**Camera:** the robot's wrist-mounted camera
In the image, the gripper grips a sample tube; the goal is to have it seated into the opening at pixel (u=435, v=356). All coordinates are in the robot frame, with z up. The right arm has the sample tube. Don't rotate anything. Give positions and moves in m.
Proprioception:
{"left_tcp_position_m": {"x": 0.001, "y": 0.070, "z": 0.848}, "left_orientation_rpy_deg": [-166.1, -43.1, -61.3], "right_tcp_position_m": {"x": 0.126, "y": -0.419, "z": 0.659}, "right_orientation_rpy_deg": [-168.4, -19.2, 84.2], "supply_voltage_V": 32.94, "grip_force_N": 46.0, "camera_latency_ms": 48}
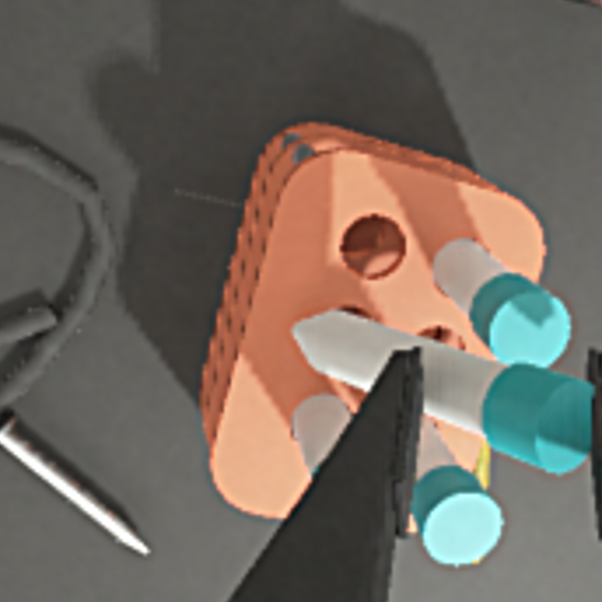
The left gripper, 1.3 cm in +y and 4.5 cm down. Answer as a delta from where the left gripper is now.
{"x": 0.000, "y": 0.013, "z": -0.045}
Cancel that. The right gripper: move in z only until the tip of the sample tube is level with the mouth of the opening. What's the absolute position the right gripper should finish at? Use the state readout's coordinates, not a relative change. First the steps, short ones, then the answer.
Now at {"x": 0.126, "y": -0.419, "z": 0.659}
Move by {"x": 0.000, "y": 0.000, "z": -0.002}
x: 0.126 + 0.000 = 0.126
y: -0.419 + 0.000 = -0.419
z: 0.659 - 0.002 = 0.657
Answer: {"x": 0.126, "y": -0.419, "z": 0.657}
